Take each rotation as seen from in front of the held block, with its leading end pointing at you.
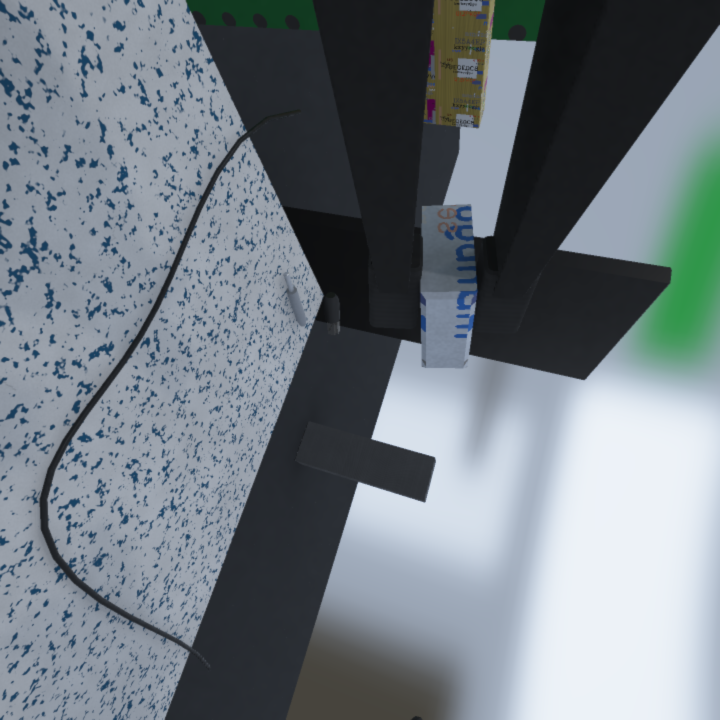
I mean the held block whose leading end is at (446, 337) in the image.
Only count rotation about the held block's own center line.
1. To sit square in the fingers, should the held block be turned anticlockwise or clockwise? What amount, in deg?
5° clockwise
